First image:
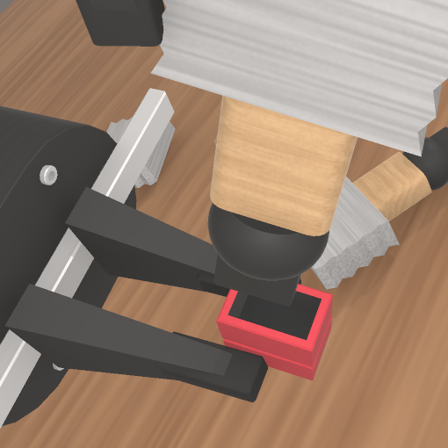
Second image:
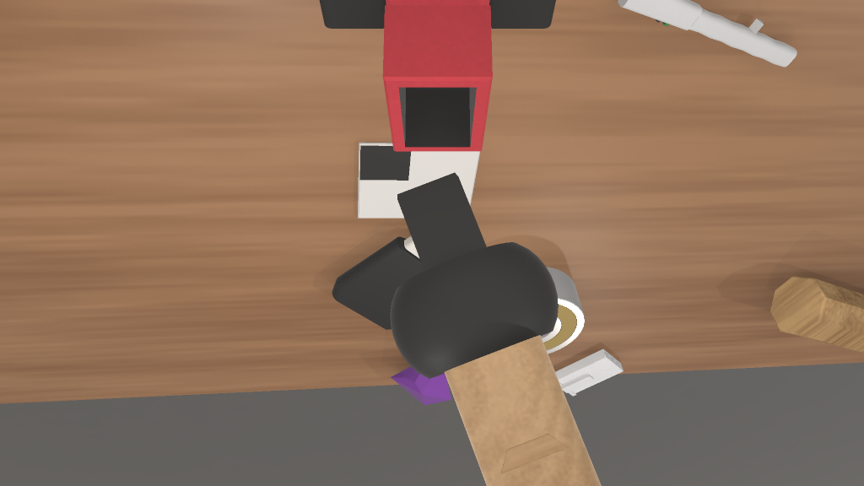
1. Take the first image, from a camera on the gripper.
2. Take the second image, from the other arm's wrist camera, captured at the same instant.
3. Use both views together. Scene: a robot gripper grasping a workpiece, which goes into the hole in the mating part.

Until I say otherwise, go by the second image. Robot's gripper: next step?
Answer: Swing the workpiece's tail end 20.7° left and 5.3° closer to the camera, pivoting on its leading end. Roll it 4.5° clockwise, as seen from its tail end. Shift the workpiece 1 mm right and 3 mm farther from the camera. Then guide it straight in.
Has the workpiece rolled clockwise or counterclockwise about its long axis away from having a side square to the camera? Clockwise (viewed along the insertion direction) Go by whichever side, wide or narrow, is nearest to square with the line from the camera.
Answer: Clockwise
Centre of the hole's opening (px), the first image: [275, 306]
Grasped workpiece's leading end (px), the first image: [257, 282]
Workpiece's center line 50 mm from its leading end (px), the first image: [301, 71]
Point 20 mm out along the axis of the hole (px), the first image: [269, 268]
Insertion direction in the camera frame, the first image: [-0.04, 0.45, 0.89]
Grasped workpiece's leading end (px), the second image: [430, 198]
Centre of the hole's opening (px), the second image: [437, 119]
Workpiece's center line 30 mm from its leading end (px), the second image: [513, 411]
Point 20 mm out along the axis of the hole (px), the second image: [437, 251]
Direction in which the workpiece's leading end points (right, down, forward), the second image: [-0.35, -0.91, 0.20]
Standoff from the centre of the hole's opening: 13 mm
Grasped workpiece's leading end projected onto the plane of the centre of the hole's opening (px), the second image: [430, 110]
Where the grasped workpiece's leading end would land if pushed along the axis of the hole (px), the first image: [261, 307]
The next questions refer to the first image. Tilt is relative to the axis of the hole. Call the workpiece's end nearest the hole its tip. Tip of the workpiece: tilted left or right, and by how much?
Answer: Left by 14.5°
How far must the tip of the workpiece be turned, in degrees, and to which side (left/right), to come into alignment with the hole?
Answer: 14.5 degrees, right
